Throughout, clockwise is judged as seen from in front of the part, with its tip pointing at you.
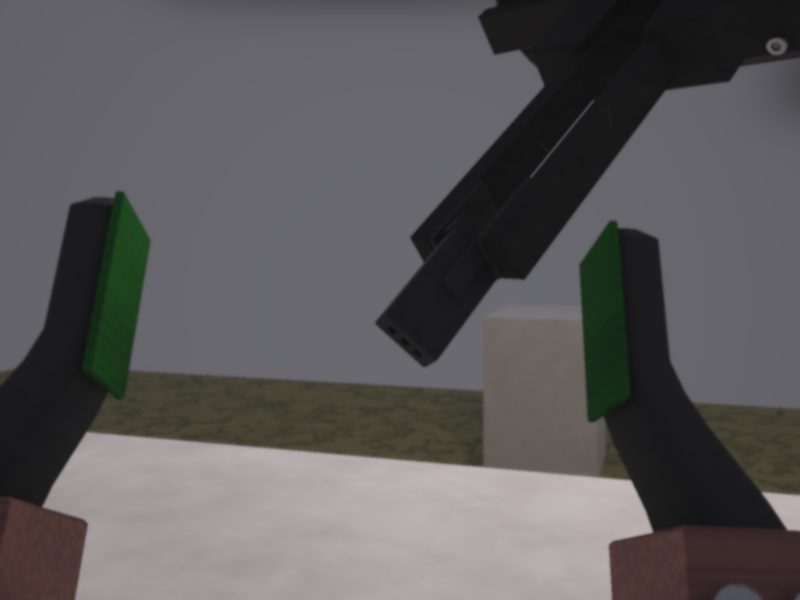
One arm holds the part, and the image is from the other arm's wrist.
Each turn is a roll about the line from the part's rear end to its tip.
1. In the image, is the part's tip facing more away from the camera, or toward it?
toward
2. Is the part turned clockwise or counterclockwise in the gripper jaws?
counterclockwise
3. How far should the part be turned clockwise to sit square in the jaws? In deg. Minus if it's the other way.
30
